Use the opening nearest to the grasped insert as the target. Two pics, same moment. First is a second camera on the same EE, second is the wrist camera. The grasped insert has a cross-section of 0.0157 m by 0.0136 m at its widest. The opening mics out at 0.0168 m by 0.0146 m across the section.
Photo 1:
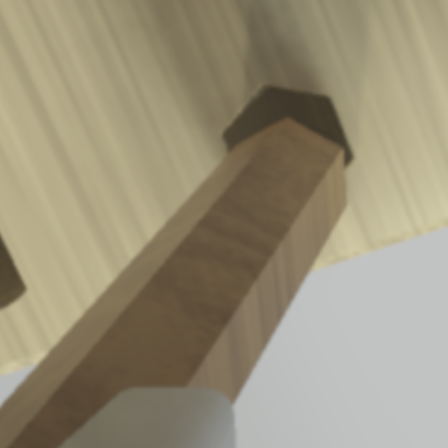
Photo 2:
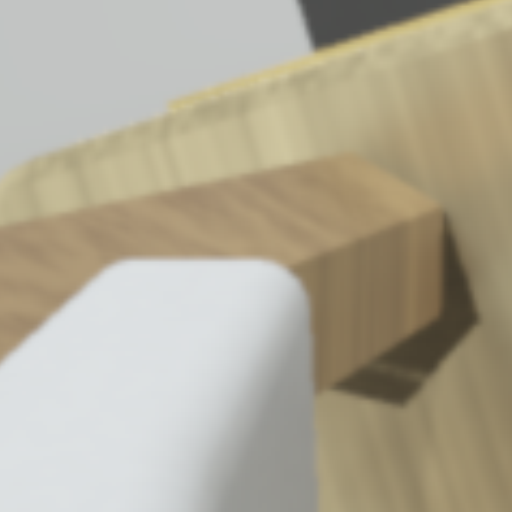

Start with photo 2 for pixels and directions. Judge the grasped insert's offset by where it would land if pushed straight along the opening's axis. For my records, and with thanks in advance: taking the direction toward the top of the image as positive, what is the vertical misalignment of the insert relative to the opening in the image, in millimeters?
+3.3 mm
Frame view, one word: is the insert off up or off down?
up
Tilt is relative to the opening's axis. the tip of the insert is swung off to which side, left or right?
left
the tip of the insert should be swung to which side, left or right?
right
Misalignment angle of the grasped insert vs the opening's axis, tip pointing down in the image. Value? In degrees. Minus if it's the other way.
7
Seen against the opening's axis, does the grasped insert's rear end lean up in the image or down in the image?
Up
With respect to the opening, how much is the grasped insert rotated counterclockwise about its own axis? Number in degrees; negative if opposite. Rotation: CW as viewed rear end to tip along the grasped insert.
-18
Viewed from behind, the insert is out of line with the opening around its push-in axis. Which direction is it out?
Clockwise
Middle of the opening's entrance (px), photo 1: [287, 146]
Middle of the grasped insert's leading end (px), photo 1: [291, 175]
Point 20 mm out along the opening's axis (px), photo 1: [256, 189]
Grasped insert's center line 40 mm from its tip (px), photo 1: [175, 336]
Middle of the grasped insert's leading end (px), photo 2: [347, 260]
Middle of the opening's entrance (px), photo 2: [370, 296]
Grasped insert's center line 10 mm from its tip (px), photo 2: [311, 275]
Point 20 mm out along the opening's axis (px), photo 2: [262, 372]
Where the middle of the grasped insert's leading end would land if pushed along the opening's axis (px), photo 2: [360, 252]
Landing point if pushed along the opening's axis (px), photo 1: [295, 170]
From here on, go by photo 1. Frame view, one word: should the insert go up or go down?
up
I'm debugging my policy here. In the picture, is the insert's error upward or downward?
Downward
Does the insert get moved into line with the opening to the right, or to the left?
left
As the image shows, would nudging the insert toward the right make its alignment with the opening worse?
Yes
